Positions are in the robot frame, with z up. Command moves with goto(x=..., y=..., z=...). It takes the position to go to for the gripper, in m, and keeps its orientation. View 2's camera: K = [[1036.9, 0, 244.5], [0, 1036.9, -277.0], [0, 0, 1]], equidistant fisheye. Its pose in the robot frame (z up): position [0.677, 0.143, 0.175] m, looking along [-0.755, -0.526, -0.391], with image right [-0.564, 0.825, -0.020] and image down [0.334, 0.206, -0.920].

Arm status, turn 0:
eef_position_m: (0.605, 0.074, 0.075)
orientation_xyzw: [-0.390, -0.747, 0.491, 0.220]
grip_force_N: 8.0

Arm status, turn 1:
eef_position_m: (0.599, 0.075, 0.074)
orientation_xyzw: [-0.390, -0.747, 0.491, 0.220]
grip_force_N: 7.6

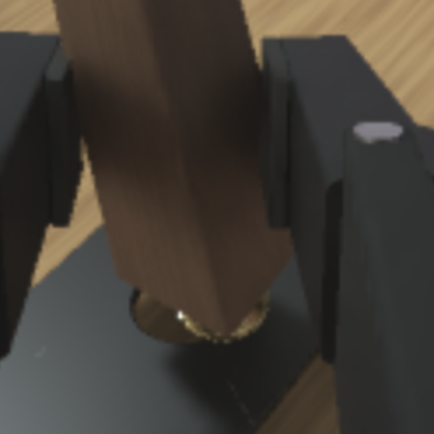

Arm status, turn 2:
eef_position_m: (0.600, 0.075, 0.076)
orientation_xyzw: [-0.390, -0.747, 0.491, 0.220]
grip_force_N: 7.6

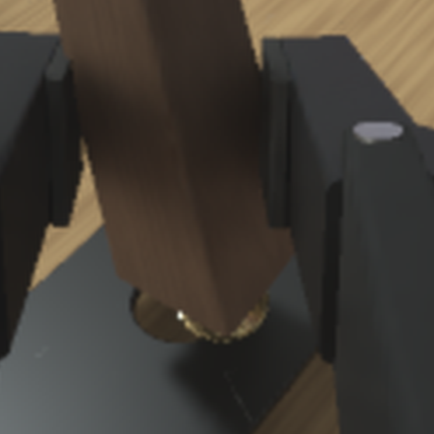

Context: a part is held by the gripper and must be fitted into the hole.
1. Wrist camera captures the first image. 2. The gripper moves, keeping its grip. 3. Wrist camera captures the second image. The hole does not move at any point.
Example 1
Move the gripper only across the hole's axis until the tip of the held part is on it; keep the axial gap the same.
goto(x=0.603, y=0.067, z=0.076)
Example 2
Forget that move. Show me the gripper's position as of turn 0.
(0.605, 0.074, 0.075)
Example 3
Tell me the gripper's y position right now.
0.075
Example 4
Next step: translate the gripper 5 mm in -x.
goto(x=0.595, y=0.075, z=0.076)
